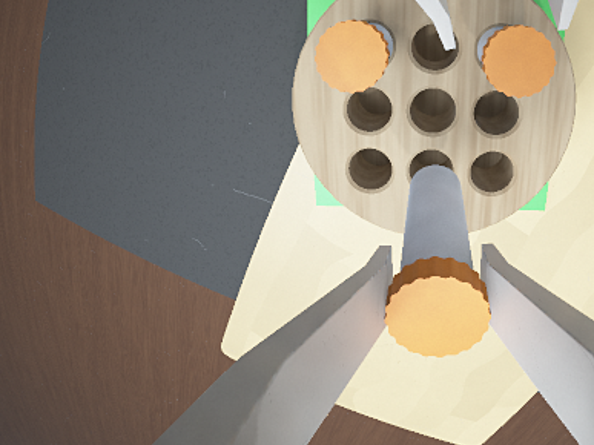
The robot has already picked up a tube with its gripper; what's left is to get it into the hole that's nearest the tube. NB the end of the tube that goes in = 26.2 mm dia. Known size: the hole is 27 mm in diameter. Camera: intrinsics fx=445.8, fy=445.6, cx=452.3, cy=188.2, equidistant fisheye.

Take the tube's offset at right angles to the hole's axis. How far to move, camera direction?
7 mm away from the camera.

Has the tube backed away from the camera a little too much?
No

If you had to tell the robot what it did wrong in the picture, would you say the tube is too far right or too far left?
I'd say it's too far right.

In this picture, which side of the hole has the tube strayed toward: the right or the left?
It has strayed toward the right.

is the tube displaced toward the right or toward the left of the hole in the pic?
toward the right
